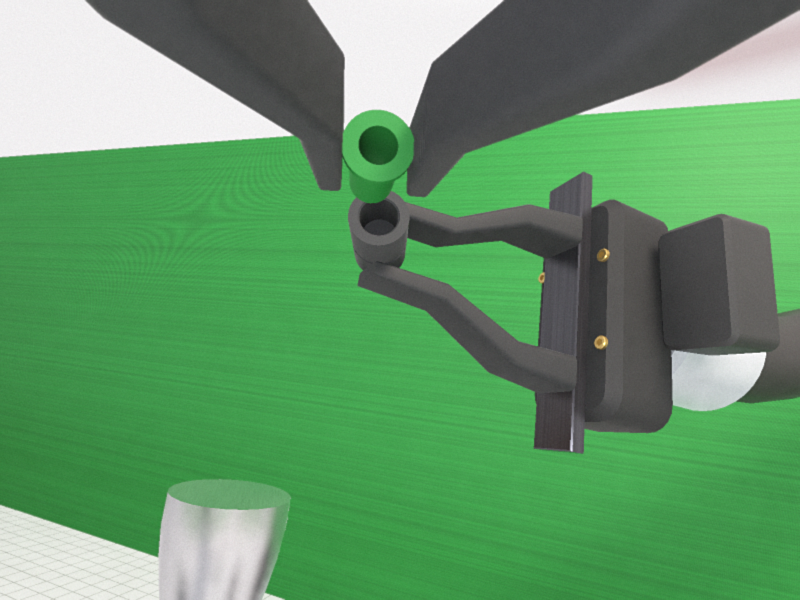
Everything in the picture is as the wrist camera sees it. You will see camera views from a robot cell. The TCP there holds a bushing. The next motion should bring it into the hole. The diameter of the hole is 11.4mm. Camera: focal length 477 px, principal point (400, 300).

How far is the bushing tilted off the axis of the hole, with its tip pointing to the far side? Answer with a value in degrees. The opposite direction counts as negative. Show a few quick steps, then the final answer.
Tip at (371, 181)
20 mm back along its center line: (376, 152)
If it were straight, that would be at (368, 135)
The difference has a component of 16.6 px to the near side
At about 4.29 px/mm, that's 16.6 / 4.29 = 3.9 mm
Its rear end leans asin(3.9 / 20) = 11° that way, so its tip points to the far side
Final answer: 11
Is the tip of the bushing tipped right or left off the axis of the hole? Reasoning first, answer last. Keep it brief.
Tip at (371, 181)
20 mm back along its center line: (376, 152)
If it were straight, that would be at (368, 135)
The difference has a component of 7.8 px right
At about 4.83 px/mm, that's 7.8 / 4.83 = 1.6 mm
Its rear end leans asin(1.6 / 20) = 5° that way, so its tip points left
Final answer: Left
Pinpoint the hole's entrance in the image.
(378, 216)
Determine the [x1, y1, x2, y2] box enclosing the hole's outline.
[359, 198, 398, 234]
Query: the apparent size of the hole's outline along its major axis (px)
39 px
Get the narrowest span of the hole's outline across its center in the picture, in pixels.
36 px
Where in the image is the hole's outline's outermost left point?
(359, 217)
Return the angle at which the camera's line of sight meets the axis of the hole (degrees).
24°
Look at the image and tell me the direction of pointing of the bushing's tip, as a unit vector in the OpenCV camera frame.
[-0.12, 0.06, 0.99]
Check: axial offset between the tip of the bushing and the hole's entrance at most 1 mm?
No
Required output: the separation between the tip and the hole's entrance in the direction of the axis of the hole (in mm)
19.9 mm
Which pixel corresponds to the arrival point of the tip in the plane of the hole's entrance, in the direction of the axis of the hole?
(373, 215)
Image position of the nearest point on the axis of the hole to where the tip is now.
(377, 183)
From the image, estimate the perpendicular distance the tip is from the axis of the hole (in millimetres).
1.7 mm
